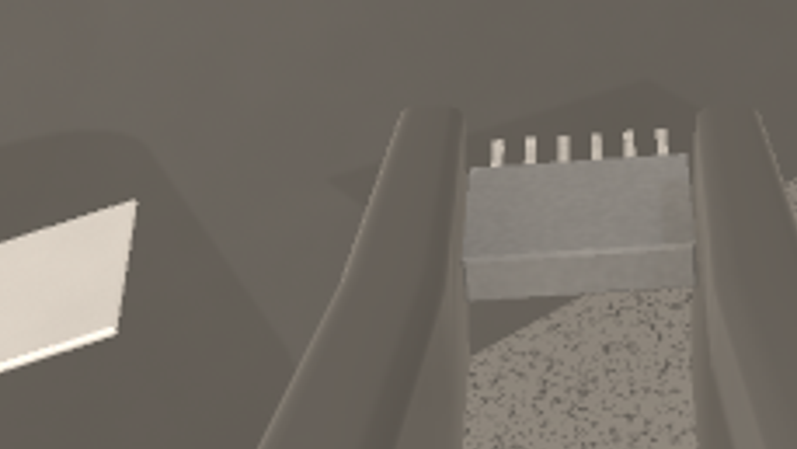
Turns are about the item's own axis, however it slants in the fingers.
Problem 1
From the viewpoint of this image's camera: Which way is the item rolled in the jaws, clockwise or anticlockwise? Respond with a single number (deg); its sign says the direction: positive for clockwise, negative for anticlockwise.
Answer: -4.3
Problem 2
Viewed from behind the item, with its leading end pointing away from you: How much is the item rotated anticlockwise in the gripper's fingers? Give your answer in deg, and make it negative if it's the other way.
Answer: 4.3
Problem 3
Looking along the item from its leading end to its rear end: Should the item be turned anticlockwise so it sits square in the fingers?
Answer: Yes
